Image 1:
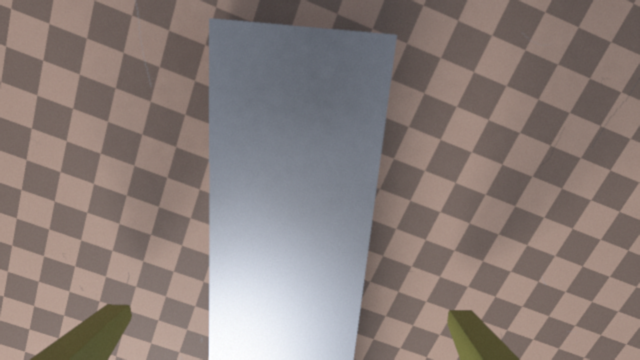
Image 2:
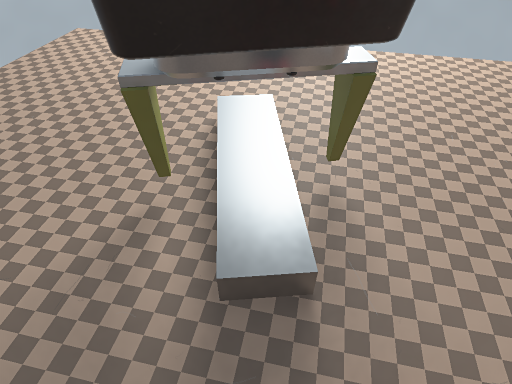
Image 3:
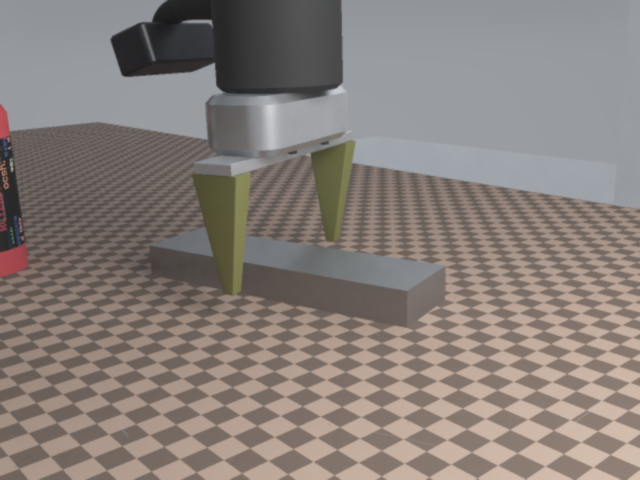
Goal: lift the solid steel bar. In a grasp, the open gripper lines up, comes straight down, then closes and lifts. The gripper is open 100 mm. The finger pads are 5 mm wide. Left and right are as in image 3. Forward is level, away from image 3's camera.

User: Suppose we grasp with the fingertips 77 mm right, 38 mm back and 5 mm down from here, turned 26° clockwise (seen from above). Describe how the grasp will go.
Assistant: It slips out as the fingers close.
